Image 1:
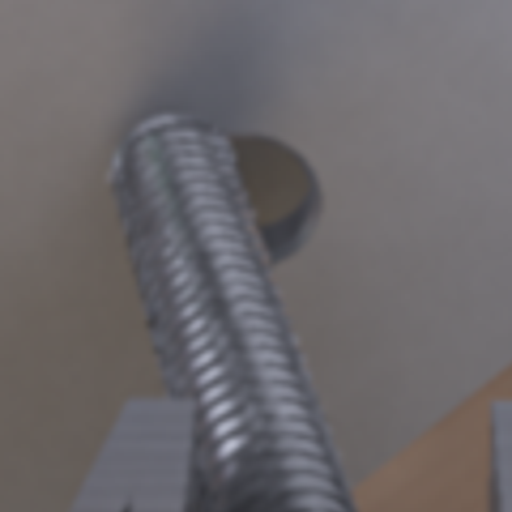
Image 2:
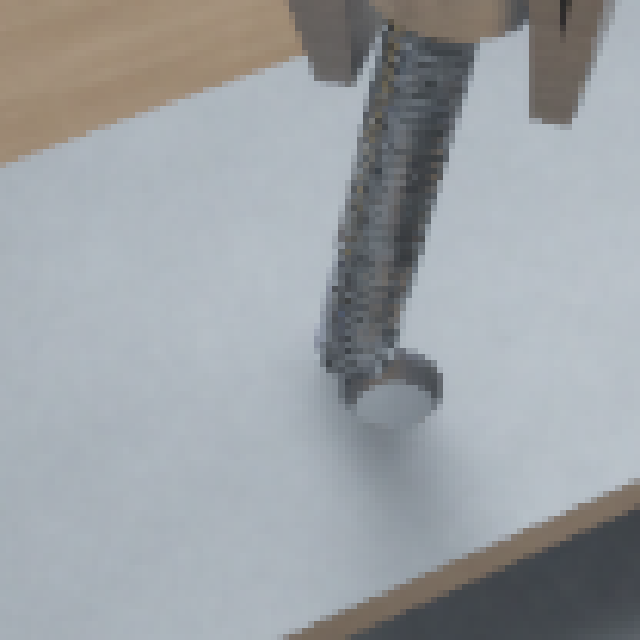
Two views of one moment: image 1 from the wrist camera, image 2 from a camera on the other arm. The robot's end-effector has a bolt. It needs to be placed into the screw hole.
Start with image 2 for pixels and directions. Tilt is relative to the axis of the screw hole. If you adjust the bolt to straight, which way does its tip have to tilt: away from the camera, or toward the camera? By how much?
Toward the camera, 5 degrees
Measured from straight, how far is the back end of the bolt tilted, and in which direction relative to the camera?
5°, toward the camera
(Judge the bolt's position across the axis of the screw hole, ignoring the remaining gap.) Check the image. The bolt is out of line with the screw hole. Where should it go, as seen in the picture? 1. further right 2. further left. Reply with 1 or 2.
1
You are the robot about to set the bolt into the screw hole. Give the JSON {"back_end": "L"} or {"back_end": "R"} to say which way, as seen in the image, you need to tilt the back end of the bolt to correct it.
{"back_end": "L"}
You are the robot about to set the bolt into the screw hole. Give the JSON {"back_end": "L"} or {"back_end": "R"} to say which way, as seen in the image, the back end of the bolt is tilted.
{"back_end": "R"}
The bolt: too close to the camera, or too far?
Too far
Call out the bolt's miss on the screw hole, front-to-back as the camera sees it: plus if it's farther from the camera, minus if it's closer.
+4.4 mm
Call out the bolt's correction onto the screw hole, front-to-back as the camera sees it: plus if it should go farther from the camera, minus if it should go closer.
-4.4 mm
